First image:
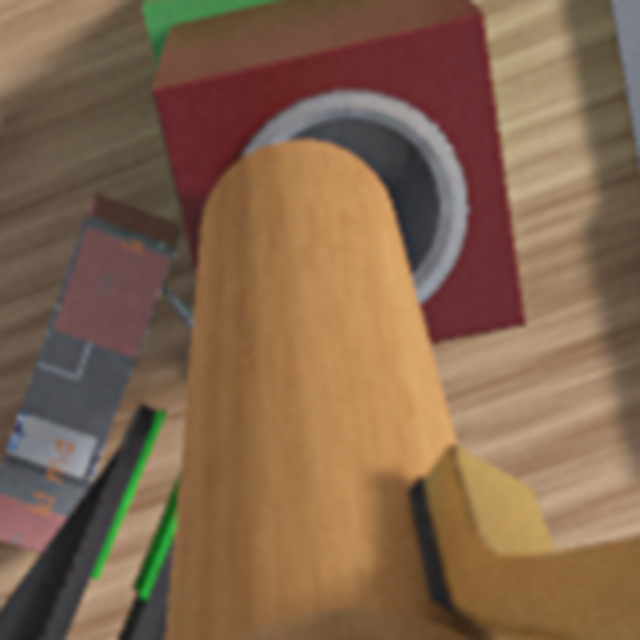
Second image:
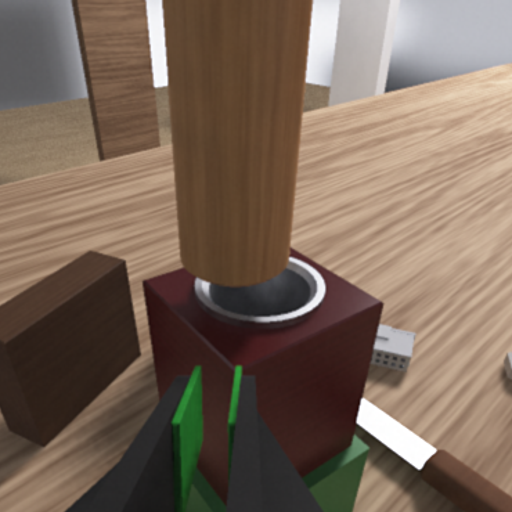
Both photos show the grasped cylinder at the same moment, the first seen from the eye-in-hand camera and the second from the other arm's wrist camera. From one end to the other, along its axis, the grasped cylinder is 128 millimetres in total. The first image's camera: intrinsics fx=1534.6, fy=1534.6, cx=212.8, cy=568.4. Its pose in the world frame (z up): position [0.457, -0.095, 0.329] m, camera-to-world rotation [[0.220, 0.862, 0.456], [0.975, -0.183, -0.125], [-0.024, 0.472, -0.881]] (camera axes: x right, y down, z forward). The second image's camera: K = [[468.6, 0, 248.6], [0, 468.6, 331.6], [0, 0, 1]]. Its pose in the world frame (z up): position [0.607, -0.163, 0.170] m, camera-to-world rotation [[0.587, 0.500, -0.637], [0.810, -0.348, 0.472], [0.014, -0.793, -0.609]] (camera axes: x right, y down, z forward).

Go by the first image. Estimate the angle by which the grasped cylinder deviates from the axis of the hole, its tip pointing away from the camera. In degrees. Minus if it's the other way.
-2
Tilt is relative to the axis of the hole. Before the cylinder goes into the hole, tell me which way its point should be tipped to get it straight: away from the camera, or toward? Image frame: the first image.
Away
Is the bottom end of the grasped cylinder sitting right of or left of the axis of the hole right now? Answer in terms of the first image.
left
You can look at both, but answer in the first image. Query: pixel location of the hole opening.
x=346, y=216
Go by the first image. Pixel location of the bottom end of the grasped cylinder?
x=297, y=234
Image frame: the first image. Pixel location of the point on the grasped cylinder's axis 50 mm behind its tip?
x=309, y=366
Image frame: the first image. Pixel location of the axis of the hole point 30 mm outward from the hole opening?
x=358, y=277
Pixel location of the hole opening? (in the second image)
x=259, y=283
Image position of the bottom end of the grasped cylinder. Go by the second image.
x=234, y=260
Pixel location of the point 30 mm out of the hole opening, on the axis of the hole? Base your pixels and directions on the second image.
x=263, y=174
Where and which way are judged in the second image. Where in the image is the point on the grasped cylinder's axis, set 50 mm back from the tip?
x=237, y=30
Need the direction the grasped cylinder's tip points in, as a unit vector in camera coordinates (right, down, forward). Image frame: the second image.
[-0.03, 0.78, 0.63]
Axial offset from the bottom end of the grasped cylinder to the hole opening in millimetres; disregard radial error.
8.8 mm
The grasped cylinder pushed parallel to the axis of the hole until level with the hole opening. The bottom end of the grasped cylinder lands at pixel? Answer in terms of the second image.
x=234, y=289
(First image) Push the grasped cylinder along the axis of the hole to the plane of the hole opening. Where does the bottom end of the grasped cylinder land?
x=296, y=217
